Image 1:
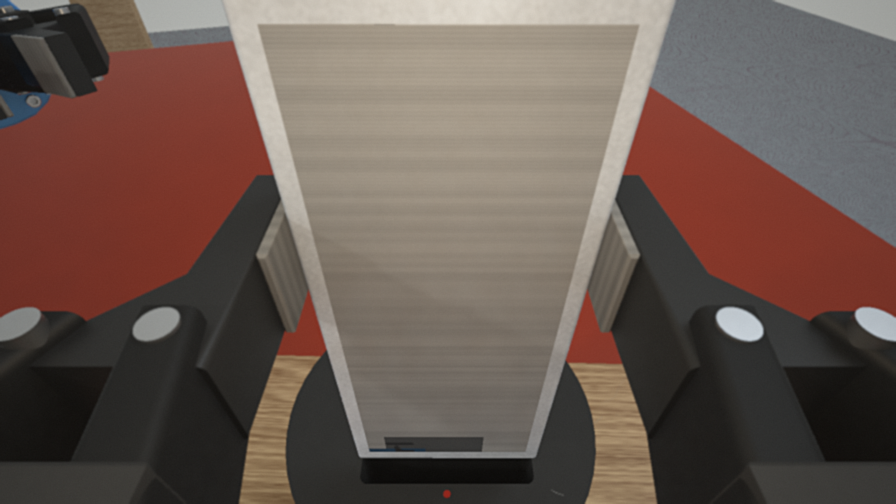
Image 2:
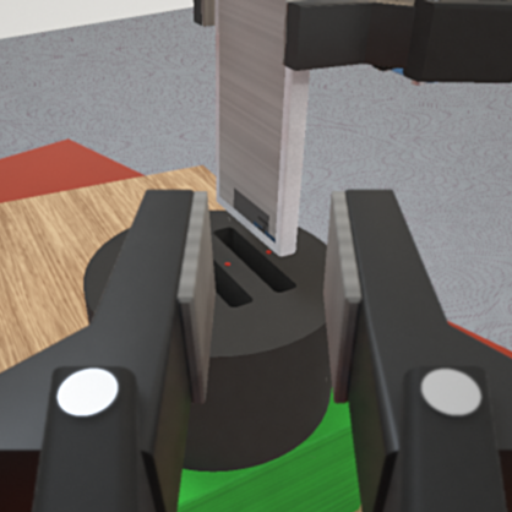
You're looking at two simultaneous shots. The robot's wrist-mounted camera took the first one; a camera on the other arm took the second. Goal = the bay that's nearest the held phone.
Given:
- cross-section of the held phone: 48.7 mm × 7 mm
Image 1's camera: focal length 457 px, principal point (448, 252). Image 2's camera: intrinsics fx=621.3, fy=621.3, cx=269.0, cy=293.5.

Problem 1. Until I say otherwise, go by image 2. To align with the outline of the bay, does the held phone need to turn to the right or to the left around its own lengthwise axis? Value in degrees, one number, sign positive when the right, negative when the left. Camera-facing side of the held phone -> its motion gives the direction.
0
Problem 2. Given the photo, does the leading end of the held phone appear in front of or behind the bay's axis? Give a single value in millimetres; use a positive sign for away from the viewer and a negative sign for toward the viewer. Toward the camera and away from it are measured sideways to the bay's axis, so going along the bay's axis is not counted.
0
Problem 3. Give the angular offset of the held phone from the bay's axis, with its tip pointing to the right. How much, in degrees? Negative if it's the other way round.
0
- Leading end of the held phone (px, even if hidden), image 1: (447, 447)
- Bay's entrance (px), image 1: (447, 467)
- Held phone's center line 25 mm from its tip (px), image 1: (447, 401)
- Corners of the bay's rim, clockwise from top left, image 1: (363, 450), (530, 450), (534, 484), (358, 484)
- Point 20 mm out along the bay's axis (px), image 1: (446, 436)
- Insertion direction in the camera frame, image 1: [0.00, 0.74, 0.68]
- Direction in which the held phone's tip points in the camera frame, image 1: [0.00, 0.73, 0.68]
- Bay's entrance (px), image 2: (252, 257)
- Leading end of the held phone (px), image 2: (253, 227)
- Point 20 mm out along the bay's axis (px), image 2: (253, 212)
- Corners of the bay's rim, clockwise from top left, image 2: (211, 231), (231, 226), (299, 286), (276, 294)
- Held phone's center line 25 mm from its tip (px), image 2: (255, 167)
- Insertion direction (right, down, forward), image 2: [-0.05, 0.81, 0.58]
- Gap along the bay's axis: 13 mm
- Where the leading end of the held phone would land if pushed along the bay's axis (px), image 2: (252, 257)
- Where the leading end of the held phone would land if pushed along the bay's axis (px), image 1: (447, 467)
